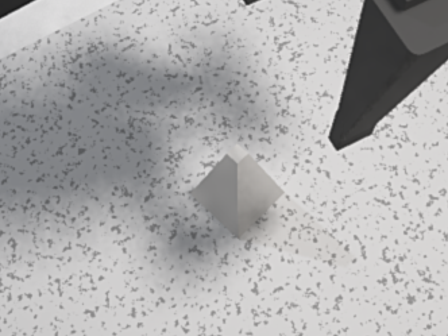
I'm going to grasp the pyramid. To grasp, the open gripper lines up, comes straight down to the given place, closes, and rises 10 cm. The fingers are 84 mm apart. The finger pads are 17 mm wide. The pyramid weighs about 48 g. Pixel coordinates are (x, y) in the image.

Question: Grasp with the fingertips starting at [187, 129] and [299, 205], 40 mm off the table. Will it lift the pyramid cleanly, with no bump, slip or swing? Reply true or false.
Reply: true
